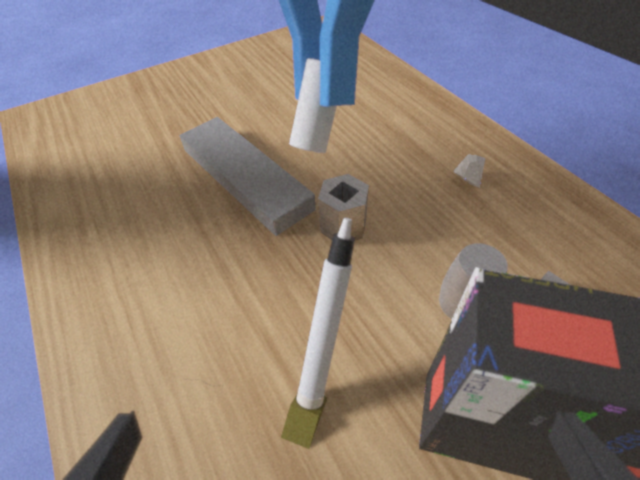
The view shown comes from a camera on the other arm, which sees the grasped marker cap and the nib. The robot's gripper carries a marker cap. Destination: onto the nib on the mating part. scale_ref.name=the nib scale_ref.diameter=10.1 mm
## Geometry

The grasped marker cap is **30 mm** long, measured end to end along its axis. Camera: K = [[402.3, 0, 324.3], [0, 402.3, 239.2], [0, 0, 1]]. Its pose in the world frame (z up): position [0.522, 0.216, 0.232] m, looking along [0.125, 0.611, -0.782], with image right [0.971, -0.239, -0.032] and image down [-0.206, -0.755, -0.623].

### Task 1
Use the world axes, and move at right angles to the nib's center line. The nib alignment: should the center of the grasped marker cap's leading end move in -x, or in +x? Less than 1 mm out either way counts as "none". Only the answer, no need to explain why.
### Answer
+x

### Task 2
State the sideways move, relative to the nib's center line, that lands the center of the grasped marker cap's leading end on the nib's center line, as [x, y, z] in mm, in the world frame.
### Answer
[19.1, -6.4, -4.1]
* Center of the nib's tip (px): (347, 219)
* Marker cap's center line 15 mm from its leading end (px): (316, 108)
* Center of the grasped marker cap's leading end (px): (307, 148)
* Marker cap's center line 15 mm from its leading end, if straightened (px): (314, 107)
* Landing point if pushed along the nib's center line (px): (297, 210)

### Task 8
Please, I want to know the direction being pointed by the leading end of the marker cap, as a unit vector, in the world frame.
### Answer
[-0.38, -0.46, -0.80]
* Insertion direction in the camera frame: [-0.19, 0.94, 0.28]

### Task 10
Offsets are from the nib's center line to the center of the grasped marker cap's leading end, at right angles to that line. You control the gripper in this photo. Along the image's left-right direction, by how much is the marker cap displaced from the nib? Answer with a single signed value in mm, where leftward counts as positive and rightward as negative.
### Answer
+20.5 mm

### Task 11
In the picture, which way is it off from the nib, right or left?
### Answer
left

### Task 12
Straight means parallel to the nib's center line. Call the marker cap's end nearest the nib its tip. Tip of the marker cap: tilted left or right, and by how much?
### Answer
Left by 3.0°

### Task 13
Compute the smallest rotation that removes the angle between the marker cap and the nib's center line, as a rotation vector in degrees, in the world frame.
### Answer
[-1, -2, 2]
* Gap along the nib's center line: 24.2 mm
